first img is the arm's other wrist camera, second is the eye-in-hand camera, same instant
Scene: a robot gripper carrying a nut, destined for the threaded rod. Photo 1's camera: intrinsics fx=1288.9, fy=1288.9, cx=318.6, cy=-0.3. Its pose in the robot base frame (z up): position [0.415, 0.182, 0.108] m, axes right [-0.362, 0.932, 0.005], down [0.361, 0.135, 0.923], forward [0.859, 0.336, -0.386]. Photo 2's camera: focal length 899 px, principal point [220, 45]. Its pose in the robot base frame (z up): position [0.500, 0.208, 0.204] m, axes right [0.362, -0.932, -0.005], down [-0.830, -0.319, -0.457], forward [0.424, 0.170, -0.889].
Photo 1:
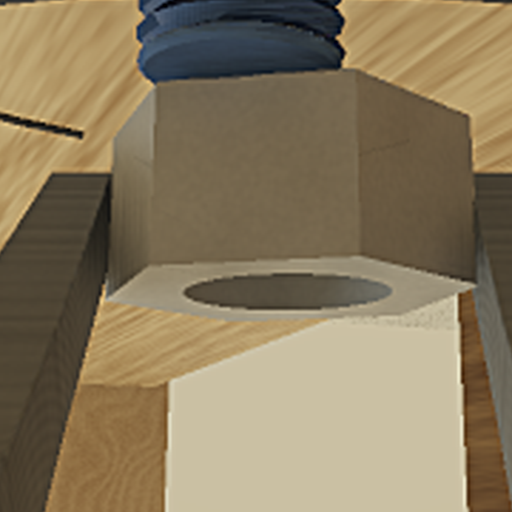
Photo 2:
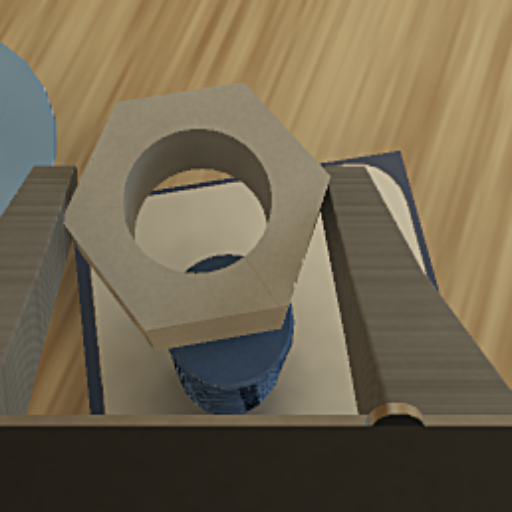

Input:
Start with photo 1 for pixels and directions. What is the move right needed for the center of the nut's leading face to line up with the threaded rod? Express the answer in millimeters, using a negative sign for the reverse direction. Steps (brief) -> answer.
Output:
Leading end at [287, 124], threaded rod at [240, 72]
Gap along the axis ≈ 1.2 mm
Pushed straight on, it lands at [287, 113]
Its miss has a component of 47.9 px right
Scale that way ≈ 10.23 px/mm
Offset = 47.9 / 10.23 = 4.7 mm
So: -4.7

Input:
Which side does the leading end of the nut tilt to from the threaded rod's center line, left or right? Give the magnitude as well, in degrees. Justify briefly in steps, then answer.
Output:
Leading end at [287, 124]
10 mm back along its center line: [288, 221]
If it were straight, that would be at [287, 221]
The difference has a component of 0.6 px right
At about 10.11 px/mm, that's 0.6 / 10.11 = 0.1 mm
Its back end leans asin(0.1 / 10) = 1° that way, so its leading end points left
So: left, 1°

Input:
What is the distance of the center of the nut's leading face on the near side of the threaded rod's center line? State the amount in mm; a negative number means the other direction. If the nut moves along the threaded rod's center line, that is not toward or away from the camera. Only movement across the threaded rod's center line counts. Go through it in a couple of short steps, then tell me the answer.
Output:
Leading end at [287, 124], threaded rod at [240, 72]
Gap along the axis ≈ 1.2 mm
Pushed straight on, it lands at [287, 113]
Its miss has a component of 40.1 px to the far side
Scale that way ≈ 3.26 px/mm
Offset = 40.1 / 3.26 = 12.3 mm
So: -12.3
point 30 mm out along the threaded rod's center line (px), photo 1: [233, 408]
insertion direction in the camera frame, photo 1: [-0.01, -0.92, 0.39]
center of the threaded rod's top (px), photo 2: [228, 318]
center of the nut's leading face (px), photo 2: [201, 232]
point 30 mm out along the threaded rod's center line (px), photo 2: [229, 270]
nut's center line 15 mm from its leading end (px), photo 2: [197, 202]
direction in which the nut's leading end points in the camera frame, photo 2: [0.01, 0.46, 0.89]
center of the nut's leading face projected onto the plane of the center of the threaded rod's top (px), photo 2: [201, 234]
